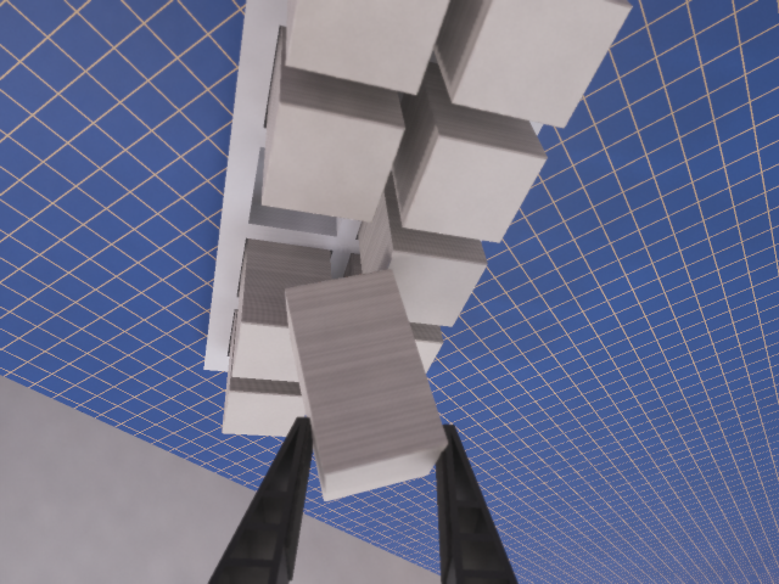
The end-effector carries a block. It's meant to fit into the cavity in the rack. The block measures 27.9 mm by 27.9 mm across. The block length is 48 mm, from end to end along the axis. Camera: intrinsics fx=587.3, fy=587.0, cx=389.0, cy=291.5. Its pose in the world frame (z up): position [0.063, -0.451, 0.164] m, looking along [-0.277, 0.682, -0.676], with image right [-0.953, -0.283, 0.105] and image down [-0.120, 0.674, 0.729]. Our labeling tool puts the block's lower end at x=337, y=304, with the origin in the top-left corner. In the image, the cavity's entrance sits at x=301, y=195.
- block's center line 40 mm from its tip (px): x=374, y=444
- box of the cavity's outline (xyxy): [248, 146, 358, 236]
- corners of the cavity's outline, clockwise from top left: x=260, y=146, x=358, y=165, x=337, y=236, x=248, y=223
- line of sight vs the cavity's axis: 38 degrees
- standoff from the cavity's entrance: 42.1 mm
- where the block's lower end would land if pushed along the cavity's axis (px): x=331, y=207

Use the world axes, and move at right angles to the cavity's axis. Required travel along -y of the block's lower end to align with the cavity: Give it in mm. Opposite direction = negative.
+2.8

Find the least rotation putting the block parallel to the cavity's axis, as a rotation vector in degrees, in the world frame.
[10, 13, 0]

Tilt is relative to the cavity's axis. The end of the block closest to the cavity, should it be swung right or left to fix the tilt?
It should be swung right.

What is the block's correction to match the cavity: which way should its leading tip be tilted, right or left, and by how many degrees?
Right, 10 degrees

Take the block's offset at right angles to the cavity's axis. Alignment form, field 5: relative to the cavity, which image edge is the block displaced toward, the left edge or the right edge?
Right edge

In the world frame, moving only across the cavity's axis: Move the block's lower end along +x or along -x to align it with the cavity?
+x

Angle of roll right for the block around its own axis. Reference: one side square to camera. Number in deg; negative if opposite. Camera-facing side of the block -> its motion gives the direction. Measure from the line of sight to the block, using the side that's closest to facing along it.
+8

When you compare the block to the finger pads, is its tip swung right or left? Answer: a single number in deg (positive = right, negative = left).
-18

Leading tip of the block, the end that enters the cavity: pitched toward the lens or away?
Toward the lens

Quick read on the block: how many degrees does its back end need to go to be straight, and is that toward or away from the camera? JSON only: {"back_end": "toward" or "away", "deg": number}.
{"back_end": "toward", "deg": 13}

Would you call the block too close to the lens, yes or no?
No

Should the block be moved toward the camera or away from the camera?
toward the camera

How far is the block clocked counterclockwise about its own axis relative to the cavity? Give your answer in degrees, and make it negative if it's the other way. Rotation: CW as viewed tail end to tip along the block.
+13

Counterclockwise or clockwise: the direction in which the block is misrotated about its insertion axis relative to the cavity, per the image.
counterclockwise

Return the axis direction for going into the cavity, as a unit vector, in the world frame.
[0.00, 0.00, -1.00]
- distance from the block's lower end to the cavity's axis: 10.7 mm
